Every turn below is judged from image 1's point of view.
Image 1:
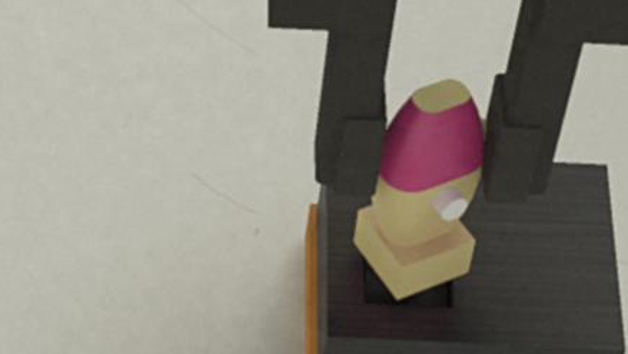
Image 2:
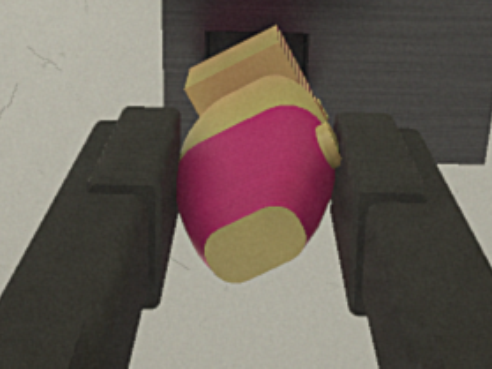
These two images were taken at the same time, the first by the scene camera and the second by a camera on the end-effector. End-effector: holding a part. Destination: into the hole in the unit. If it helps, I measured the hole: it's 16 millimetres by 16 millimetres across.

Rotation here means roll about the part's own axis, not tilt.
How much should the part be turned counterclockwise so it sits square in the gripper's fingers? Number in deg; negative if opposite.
-29

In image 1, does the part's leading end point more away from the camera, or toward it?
Away

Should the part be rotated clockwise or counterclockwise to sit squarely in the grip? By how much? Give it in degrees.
29 degrees clockwise
